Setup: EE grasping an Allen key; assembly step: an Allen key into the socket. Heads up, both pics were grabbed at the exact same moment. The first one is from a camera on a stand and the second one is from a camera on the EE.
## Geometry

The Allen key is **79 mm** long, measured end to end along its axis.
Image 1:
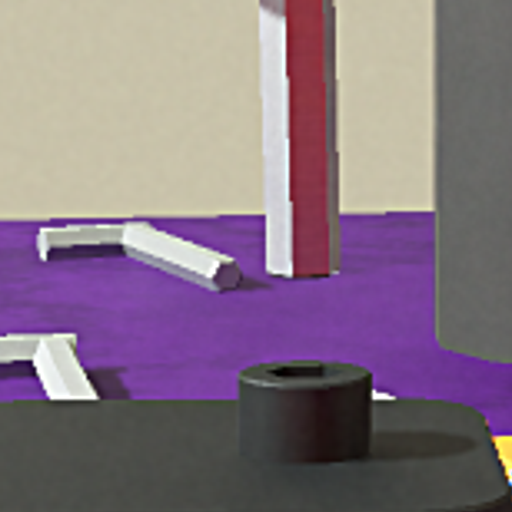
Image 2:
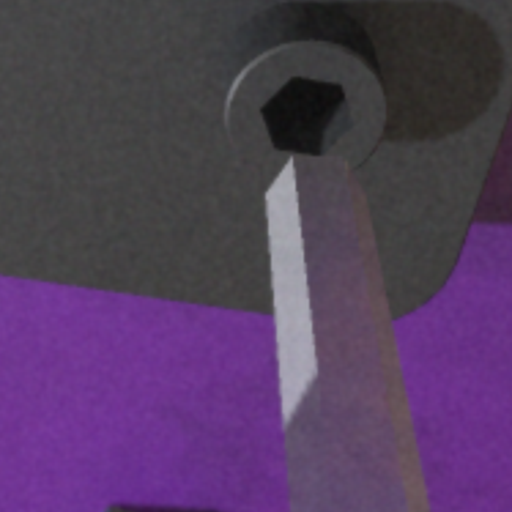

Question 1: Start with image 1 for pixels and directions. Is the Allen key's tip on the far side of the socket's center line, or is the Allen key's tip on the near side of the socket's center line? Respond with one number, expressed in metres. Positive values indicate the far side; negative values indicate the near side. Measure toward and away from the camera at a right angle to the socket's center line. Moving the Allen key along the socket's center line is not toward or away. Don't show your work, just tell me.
-0.0011

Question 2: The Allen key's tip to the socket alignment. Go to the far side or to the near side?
Far side

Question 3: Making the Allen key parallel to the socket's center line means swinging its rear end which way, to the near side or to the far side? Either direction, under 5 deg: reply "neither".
neither

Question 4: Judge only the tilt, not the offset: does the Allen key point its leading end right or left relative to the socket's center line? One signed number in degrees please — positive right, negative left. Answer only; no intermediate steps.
1

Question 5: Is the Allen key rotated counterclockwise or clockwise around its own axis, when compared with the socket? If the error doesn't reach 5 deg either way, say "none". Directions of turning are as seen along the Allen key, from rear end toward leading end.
Counterclockwise
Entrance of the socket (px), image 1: (304, 372)
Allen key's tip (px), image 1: (304, 274)
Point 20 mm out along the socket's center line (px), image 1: (304, 218)
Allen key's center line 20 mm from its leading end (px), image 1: (300, 117)
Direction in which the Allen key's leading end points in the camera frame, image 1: [0.02, 0.97, 0.22]
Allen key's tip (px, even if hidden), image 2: (315, 190)
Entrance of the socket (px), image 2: (307, 117)
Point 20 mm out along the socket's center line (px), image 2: (325, 221)
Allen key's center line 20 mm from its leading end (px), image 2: (332, 315)
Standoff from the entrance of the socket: 0.0129 m
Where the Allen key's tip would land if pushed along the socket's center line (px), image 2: (304, 126)
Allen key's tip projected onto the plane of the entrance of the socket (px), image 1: (304, 373)
